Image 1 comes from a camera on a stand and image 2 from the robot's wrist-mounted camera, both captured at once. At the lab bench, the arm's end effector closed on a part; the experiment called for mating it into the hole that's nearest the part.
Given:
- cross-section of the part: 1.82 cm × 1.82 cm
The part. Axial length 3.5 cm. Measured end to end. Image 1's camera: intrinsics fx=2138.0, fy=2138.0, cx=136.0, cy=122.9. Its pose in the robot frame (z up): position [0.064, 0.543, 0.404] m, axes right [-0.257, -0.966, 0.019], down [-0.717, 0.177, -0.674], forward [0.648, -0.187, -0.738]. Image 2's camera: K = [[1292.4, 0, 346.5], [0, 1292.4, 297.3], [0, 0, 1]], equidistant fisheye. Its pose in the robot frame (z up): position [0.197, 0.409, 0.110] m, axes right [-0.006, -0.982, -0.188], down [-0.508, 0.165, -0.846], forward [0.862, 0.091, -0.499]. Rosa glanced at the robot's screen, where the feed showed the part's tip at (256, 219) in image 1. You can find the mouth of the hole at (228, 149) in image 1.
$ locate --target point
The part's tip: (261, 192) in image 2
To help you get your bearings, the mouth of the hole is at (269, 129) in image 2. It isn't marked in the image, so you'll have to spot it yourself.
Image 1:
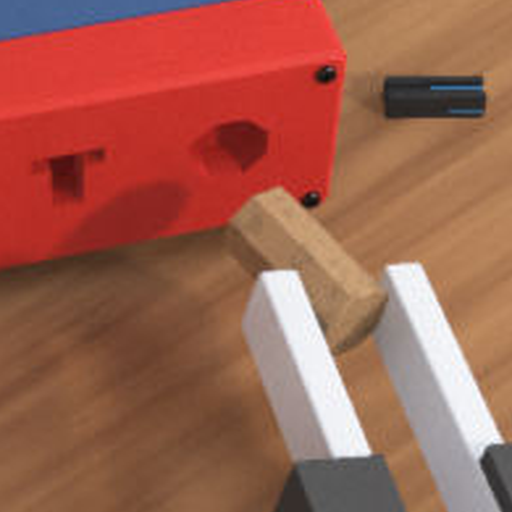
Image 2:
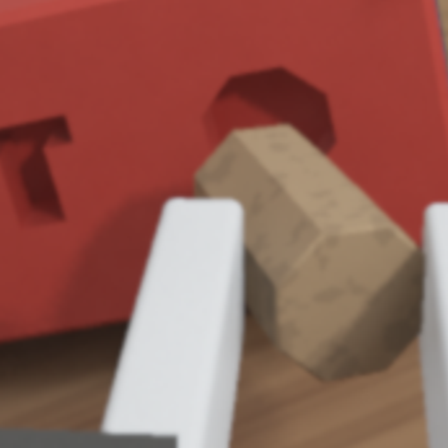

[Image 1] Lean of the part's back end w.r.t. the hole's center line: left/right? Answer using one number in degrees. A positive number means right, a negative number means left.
20
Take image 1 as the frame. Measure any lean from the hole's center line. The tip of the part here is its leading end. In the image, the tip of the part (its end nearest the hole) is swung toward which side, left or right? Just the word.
left
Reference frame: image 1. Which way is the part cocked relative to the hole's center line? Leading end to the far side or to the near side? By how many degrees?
6° to the near side
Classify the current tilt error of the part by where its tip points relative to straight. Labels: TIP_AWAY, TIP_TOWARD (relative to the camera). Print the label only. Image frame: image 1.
TIP_TOWARD
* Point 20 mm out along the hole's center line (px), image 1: (254, 215)
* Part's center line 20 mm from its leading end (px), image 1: (312, 278)
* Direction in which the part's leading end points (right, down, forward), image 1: [-0.58, -0.61, 0.54]
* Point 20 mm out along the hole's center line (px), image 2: (262, 188)
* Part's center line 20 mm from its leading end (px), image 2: (311, 252)
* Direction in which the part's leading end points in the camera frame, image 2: [-0.35, -0.42, 0.84]
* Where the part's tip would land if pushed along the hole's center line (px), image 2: (269, 128)
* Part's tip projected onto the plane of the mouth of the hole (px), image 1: (228, 149)
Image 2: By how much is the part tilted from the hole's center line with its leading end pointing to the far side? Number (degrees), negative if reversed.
7
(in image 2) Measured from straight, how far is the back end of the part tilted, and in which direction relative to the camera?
7°, toward the camera
